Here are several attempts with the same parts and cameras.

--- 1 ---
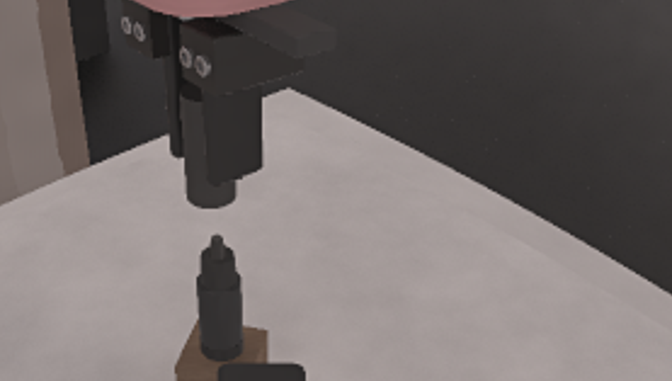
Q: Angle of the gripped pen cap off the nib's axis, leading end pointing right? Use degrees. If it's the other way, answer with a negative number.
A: 0
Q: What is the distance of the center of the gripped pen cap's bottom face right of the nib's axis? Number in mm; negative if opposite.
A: -1
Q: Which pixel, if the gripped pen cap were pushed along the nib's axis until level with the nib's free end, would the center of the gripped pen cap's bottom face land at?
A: (214, 250)

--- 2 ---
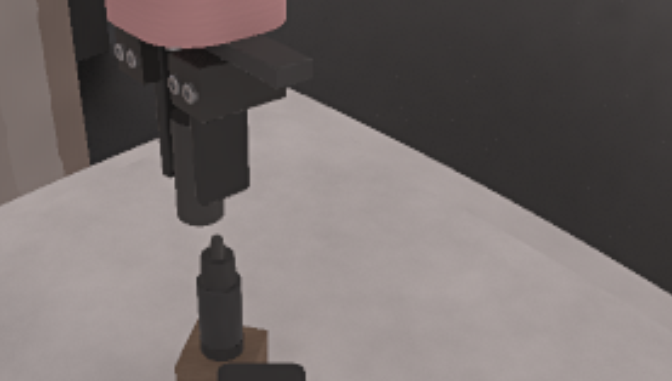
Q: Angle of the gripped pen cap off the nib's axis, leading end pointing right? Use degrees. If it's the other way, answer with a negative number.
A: -1
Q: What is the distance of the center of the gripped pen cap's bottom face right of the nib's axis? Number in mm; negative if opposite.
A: -5
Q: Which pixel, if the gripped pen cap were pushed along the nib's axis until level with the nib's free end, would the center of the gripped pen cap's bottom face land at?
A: (202, 237)

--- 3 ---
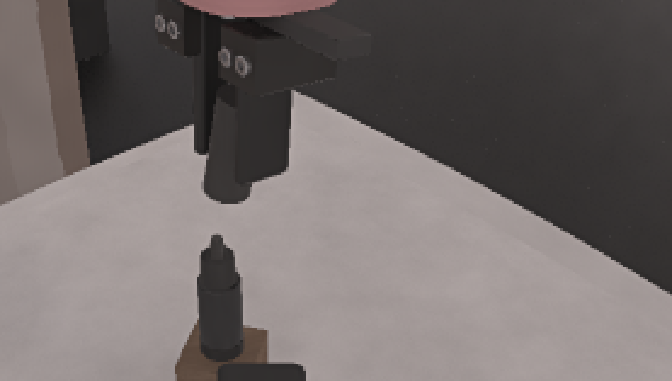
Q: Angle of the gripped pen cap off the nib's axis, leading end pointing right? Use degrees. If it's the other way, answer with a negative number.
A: -10
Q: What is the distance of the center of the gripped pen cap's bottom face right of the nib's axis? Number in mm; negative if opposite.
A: +4
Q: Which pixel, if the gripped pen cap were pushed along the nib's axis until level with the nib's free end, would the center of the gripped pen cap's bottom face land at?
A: (228, 232)
